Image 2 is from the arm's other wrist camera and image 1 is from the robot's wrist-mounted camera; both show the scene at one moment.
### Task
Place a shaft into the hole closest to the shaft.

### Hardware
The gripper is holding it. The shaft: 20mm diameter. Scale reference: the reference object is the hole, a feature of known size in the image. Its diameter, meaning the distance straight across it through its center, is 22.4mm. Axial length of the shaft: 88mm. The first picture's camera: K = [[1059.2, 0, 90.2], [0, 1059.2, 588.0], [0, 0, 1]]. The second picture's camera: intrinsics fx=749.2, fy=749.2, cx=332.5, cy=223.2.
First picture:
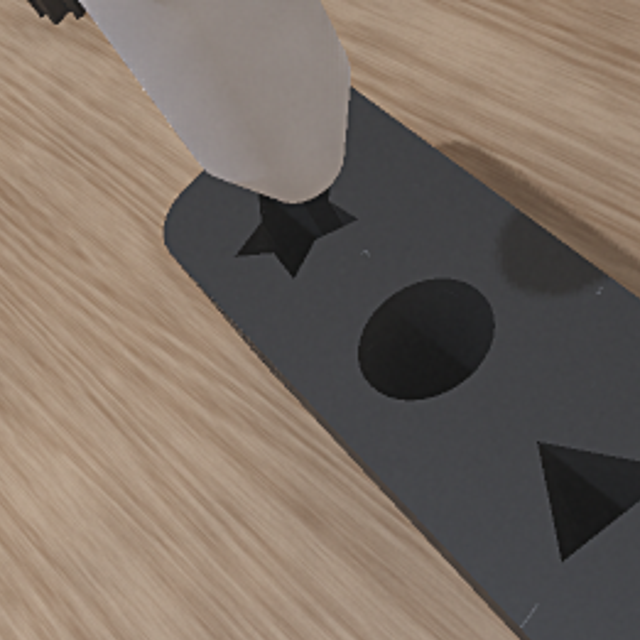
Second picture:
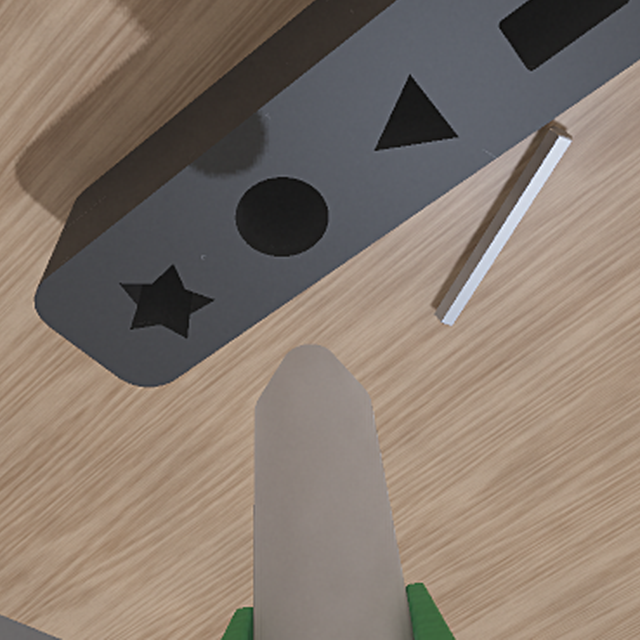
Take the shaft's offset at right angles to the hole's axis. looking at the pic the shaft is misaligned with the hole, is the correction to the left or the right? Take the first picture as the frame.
to the right

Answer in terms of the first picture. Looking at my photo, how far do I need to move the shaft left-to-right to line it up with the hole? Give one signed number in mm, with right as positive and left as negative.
+2.2 mm

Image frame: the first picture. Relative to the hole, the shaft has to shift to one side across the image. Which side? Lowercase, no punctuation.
right

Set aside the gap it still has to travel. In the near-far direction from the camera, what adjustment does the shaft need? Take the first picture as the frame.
Move it farther from the camera.

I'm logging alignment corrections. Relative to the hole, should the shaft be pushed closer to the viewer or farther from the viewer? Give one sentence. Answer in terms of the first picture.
It should be pushed farther from the viewer.

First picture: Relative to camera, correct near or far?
Far
